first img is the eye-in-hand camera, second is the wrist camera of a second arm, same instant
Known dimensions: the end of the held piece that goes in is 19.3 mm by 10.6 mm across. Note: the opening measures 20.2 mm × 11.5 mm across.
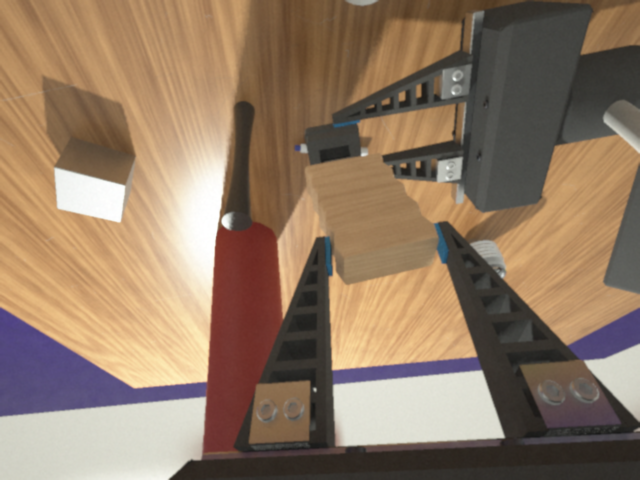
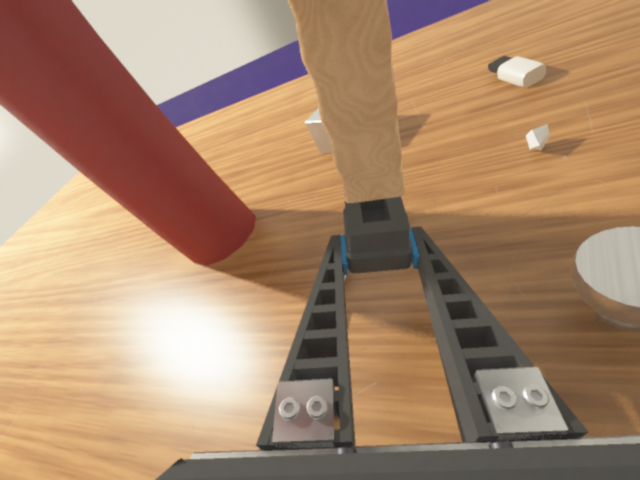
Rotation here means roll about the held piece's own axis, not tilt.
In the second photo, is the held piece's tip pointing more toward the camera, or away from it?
away

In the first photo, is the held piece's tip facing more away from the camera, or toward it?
away

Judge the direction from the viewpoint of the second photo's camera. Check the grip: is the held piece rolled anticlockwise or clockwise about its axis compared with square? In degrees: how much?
6 degrees clockwise
